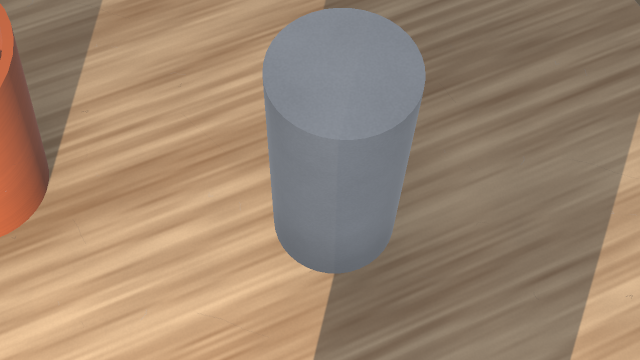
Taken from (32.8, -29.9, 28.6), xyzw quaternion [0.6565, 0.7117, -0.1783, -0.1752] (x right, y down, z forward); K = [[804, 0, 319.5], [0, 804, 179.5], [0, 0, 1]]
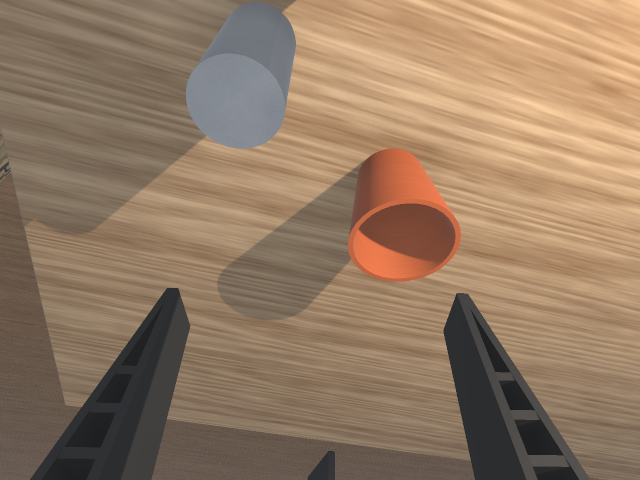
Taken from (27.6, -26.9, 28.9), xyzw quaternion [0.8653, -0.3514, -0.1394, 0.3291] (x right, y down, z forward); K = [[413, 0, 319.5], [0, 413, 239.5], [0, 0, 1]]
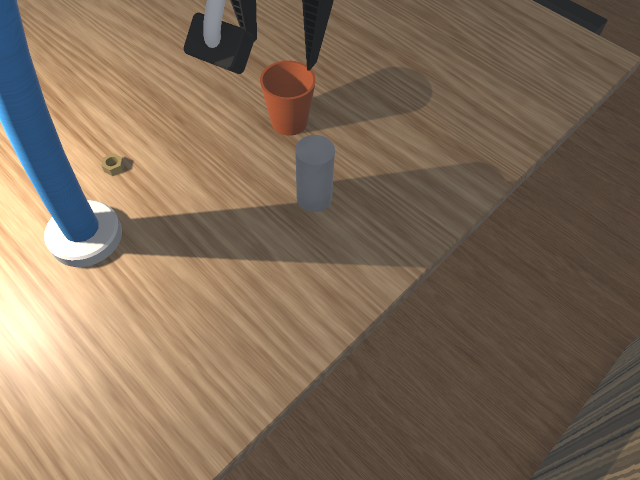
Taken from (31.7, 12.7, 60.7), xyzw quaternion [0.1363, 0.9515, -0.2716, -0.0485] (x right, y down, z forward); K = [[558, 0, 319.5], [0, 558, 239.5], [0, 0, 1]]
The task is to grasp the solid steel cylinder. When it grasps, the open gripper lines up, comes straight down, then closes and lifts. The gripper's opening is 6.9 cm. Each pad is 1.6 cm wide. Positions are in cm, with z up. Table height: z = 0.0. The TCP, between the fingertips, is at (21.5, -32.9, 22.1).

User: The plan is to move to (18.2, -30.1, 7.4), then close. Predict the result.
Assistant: It's held firmly, and lifts cleanly.

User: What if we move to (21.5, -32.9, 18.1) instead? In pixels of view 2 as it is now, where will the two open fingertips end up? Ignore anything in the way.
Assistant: (214, 214) and (423, 217)

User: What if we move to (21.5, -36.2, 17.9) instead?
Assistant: (287, 258) and (472, 262)
